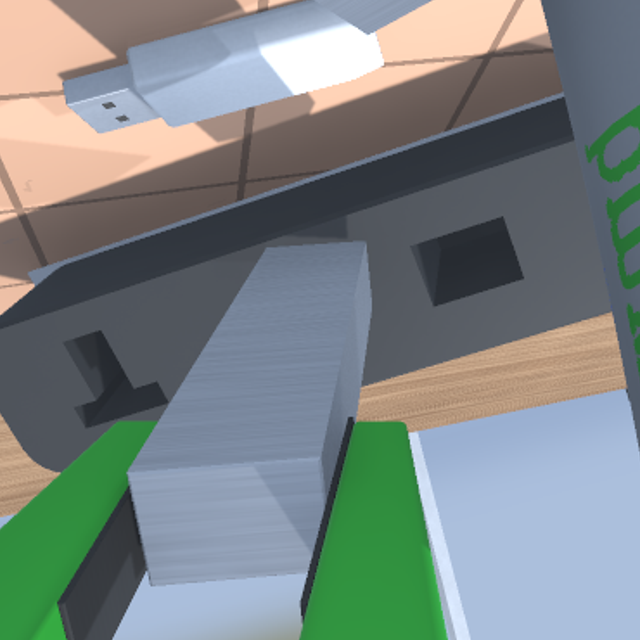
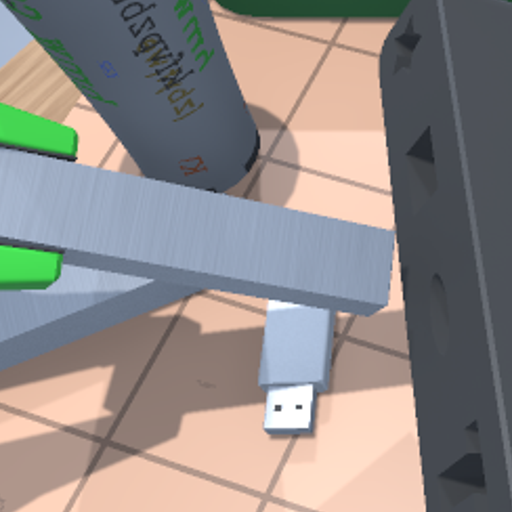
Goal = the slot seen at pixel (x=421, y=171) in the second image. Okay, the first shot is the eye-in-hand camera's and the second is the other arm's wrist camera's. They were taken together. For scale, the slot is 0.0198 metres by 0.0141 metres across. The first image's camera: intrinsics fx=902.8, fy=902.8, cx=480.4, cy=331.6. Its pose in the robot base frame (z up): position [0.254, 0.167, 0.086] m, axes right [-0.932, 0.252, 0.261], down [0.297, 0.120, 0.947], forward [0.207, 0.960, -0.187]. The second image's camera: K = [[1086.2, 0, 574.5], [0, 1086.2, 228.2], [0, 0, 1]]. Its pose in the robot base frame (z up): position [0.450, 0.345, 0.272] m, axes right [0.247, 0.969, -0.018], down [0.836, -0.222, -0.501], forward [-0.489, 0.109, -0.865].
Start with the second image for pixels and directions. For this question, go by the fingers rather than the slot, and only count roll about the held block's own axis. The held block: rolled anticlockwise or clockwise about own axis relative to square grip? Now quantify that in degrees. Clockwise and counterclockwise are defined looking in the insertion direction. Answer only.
anticlockwise, 3 degrees

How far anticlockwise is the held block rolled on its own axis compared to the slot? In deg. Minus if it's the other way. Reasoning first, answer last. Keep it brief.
Across its leading end, its midline runs from [378, 311] to [386, 238]
Matched to the slot, that would run from [382, 308] to [383, 242]
So it's rolled about 16° clockwise
So: -16

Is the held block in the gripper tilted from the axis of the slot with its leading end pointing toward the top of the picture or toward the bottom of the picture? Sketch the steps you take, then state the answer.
Leading end at [382, 274]
50 mm back along its center line: [173, 234]
If it were straight, that would be at [175, 245]
The difference has a component of 10.0 px toward the top of the picture
At about 4.47 px/mm, that's 10.0 / 4.47 = 2.2 mm
Its back end leans asin(2.2 / 50) = 3° that way, so its leading end points toward the bottom of the picture
So: down

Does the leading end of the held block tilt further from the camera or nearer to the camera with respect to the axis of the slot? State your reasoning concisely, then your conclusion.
If it were straight, the held block would be seen about 66° from end-on
It's seen about 72° from end-on
Its back end leans 72 - 66 = 6° further from the camera, so its leading end points nearer to the camera
So: nearer

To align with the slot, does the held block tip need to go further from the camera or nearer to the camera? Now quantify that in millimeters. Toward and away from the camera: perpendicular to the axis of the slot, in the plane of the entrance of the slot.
further, 7.7 mm

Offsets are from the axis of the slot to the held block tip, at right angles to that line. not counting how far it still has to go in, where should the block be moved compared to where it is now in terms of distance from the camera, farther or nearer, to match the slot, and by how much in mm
farther, 7.7 mm

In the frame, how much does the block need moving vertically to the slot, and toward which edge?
27.4 mm, toward the top edge

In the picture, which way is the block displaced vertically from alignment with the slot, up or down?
Down
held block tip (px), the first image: [320, 276]
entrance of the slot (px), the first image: [467, 262]
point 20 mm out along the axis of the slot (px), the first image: [465, 300]
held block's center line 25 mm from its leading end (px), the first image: [305, 318]
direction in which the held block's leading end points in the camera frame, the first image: [-0.07, -0.33, 0.94]
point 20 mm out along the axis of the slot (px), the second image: [348, 156]
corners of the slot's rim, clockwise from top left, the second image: [429, 124], [438, 188], [413, 217], [405, 154]
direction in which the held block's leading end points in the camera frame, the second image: [0.87, 0.20, 0.45]
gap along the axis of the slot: 9.0 mm
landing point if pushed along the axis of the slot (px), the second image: [415, 279]
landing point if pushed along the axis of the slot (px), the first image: [327, 260]
